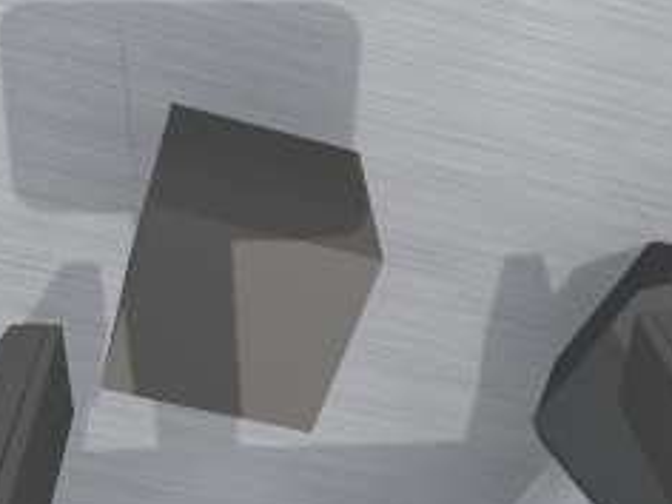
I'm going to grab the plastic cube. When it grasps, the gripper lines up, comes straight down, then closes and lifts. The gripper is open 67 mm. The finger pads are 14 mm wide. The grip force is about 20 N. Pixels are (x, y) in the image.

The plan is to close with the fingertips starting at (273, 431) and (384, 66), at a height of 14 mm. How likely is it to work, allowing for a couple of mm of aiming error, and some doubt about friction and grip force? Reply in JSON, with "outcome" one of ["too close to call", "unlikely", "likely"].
{"outcome": "likely"}
